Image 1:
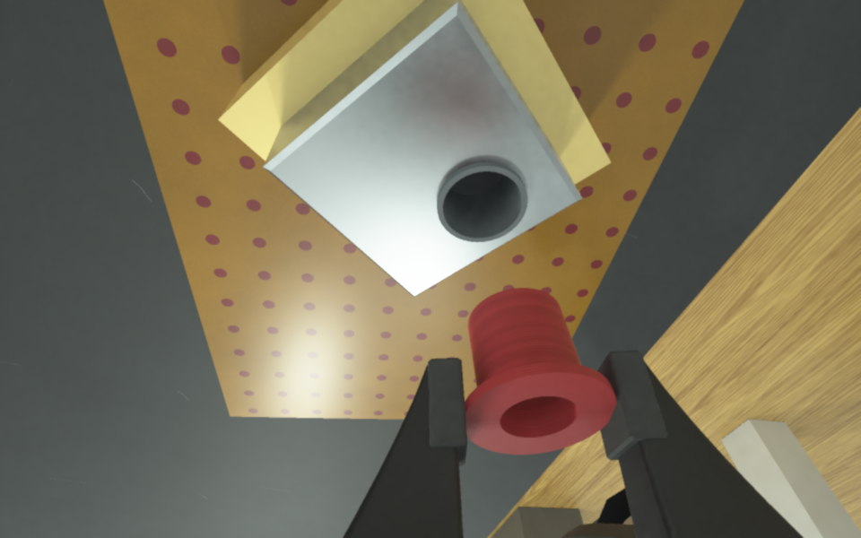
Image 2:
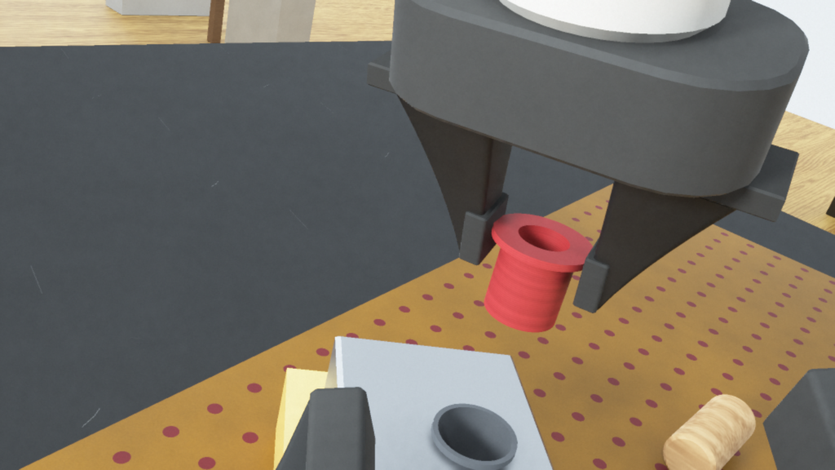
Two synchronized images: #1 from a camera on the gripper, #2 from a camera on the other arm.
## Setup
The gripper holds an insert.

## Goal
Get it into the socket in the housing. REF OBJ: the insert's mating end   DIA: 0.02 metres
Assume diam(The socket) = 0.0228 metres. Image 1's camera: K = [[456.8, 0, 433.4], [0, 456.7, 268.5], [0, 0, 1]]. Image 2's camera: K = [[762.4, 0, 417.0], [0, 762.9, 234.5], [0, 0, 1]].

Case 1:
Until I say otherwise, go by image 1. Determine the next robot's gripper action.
It's lined up and straight, so slide it straight in.
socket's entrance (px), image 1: (482, 206)
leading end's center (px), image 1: (514, 321)
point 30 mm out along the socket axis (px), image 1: (499, 278)
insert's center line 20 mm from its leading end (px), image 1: (535, 404)
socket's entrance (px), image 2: (475, 432)
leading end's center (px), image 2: (519, 310)
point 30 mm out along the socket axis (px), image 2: (502, 351)
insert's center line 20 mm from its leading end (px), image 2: (541, 247)
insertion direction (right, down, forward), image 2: [-0.22, 0.87, 0.44]
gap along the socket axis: 44.1 mm
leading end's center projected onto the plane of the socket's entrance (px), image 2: (478, 433)
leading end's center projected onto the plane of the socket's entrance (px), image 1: (485, 205)
